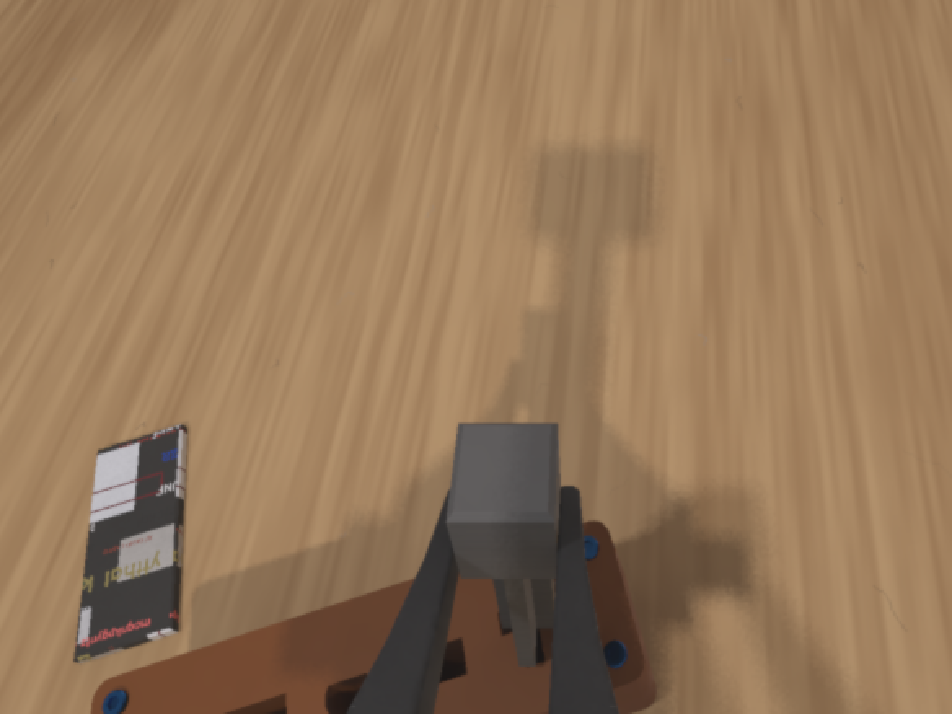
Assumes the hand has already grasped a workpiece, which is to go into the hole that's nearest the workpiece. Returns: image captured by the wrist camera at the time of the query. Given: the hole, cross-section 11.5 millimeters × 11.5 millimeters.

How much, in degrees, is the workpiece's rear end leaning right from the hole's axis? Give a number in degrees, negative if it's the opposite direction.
7

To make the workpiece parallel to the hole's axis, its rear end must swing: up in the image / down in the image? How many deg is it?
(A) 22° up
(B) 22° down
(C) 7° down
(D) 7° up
C

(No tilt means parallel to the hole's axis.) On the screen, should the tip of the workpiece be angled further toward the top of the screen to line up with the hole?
Yes

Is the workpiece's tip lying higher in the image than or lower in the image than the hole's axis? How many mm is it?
lower, 1.1 mm

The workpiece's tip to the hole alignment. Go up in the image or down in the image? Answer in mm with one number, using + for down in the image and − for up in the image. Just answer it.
-1.1

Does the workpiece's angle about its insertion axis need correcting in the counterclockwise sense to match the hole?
Yes.

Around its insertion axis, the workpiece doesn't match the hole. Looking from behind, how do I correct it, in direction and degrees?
Counter-clockwise by 15°

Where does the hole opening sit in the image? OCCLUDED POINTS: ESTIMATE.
(529, 633)

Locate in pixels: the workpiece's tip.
(528, 636)

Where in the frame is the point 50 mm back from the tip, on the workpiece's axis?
(513, 532)

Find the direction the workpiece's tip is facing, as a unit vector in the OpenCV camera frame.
[0.00, 0.73, 0.69]

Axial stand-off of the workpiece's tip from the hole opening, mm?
Hard to tell from nearly end-on: probably 0 to 11 mm. A look from the side would settle it.

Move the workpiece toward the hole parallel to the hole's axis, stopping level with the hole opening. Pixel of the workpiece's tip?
(530, 639)

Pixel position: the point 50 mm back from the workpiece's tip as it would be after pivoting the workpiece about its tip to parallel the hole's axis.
(472, 575)

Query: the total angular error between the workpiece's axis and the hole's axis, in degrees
10°
